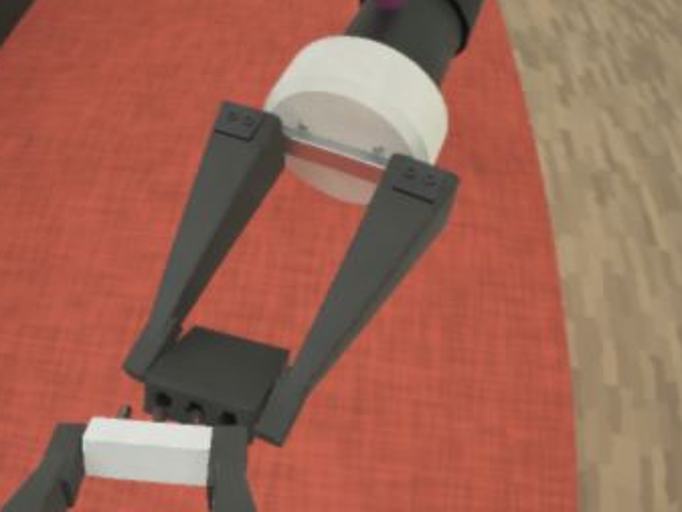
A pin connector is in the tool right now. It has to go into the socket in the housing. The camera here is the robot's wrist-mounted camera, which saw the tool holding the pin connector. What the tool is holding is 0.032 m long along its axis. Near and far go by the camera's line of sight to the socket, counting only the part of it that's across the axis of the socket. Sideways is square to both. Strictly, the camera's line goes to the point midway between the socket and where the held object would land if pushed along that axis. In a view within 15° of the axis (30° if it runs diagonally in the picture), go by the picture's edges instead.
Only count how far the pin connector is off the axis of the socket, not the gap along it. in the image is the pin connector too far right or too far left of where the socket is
too far left

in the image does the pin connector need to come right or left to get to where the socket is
right

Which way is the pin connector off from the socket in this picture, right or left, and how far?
Left, 8.4 mm

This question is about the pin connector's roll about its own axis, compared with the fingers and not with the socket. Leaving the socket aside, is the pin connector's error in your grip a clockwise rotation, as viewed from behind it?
Yes

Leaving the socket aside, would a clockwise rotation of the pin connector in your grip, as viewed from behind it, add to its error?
Yes

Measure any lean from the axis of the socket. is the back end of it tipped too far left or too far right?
right

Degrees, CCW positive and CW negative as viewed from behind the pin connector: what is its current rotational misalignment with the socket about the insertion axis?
5°

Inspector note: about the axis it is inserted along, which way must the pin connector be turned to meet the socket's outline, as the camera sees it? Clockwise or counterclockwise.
clockwise

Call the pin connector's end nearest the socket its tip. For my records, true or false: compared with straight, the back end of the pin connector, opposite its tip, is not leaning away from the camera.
True
